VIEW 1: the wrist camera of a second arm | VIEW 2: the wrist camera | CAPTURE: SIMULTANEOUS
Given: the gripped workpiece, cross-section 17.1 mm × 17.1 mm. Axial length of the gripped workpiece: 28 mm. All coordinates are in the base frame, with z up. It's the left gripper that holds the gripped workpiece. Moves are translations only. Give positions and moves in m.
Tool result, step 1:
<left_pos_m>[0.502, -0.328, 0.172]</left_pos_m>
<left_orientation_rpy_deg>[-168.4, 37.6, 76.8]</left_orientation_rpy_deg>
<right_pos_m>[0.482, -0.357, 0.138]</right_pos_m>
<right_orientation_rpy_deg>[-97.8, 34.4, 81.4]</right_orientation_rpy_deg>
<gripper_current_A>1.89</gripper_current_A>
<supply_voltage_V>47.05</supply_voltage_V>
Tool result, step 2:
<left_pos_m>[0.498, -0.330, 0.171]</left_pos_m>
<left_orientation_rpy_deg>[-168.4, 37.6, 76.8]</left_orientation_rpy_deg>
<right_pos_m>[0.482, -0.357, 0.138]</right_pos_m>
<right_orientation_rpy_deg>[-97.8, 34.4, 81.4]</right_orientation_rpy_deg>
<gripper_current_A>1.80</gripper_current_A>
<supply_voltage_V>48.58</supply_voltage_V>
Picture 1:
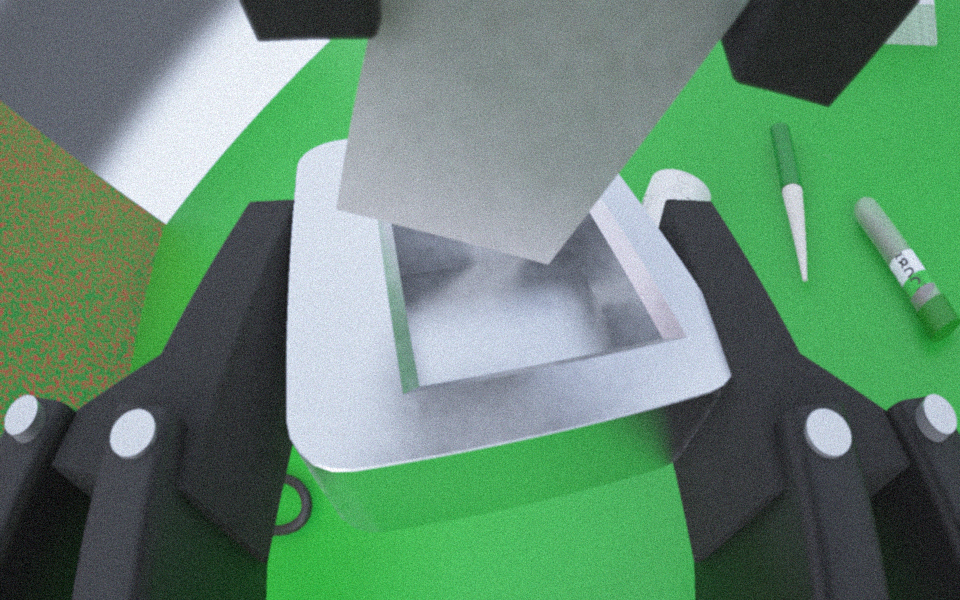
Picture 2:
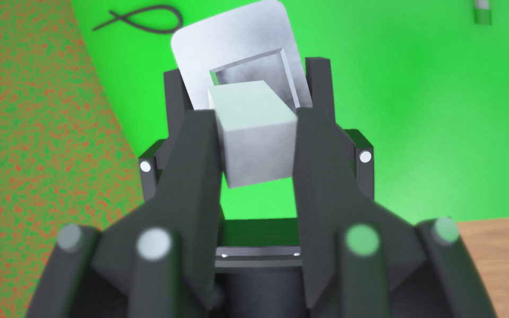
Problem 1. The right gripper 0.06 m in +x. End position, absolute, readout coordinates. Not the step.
[0.542, -0.357, 0.138]

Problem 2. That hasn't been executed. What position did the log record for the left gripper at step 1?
[0.502, -0.328, 0.172]

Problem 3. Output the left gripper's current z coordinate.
0.171
